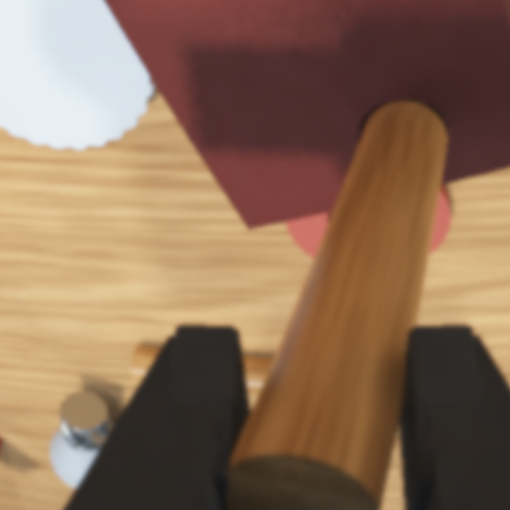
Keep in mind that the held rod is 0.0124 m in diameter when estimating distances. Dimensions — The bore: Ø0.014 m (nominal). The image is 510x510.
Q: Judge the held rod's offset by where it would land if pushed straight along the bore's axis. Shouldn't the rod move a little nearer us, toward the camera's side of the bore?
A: No

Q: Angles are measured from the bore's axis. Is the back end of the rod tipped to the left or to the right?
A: left

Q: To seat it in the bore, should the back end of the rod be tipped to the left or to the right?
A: right

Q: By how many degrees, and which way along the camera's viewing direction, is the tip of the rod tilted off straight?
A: 16° away from the camera
